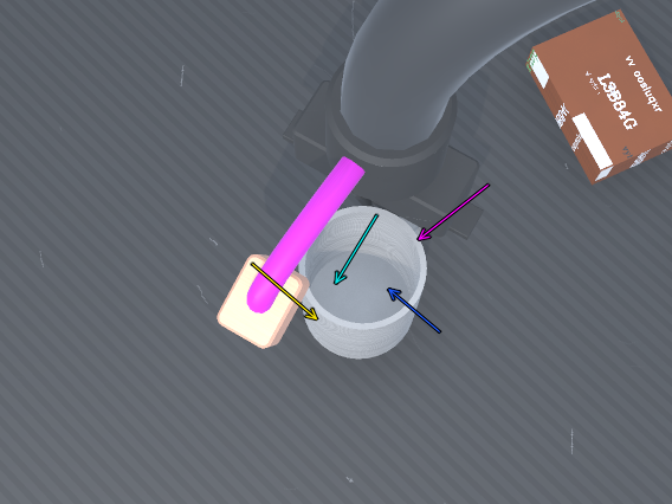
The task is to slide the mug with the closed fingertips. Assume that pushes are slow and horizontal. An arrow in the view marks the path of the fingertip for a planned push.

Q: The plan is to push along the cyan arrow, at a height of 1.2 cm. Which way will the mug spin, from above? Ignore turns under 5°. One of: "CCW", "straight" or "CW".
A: CCW
